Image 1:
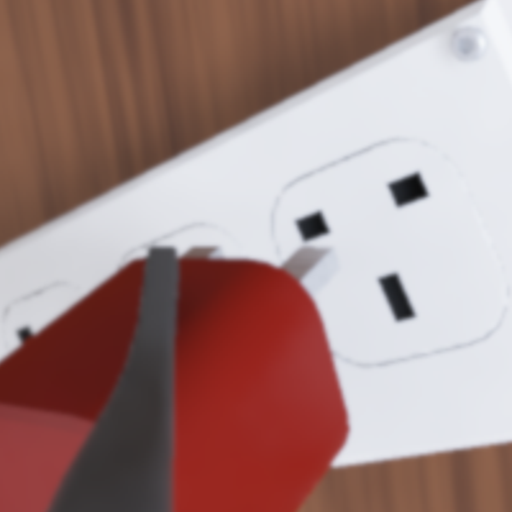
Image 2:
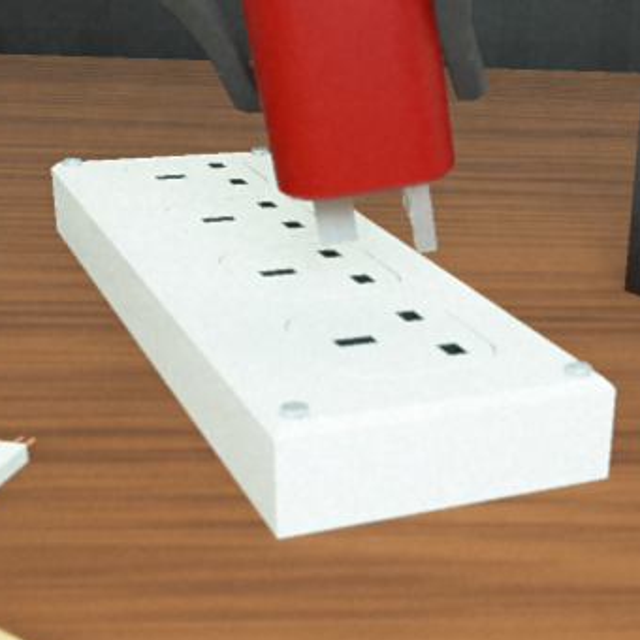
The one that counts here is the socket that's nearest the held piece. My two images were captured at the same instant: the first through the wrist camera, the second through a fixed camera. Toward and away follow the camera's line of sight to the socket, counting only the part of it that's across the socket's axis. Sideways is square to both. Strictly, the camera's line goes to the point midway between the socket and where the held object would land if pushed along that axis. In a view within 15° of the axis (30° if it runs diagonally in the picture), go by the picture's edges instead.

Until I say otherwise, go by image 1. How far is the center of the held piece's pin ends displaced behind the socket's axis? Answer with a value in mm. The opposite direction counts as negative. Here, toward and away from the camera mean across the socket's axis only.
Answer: 8.7
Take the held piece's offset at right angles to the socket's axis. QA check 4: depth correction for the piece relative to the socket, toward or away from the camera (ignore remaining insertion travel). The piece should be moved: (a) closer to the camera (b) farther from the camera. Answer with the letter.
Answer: a
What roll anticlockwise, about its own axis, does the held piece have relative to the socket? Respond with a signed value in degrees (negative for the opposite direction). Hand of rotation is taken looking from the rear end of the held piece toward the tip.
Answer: -18
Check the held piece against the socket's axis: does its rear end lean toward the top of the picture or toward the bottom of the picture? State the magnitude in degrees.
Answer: down, 10 degrees
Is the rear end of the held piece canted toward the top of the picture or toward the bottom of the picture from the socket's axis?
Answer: down
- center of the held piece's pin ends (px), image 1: (278, 305)
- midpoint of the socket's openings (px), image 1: (379, 258)
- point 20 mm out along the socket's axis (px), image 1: (316, 296)
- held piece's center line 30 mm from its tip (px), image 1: (176, 407)
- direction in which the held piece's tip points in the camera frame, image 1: [0.55, -0.42, 0.72]
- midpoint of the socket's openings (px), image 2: (388, 337)
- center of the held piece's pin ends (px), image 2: (375, 235)
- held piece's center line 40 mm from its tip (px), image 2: (344, 40)
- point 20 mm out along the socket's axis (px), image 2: (390, 244)
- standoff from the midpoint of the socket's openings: 19.4 mm
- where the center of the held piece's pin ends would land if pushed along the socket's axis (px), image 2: (374, 323)
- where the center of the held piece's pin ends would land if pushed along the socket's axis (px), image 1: (340, 269)
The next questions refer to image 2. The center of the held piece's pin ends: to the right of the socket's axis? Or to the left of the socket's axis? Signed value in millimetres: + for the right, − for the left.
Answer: -3.1
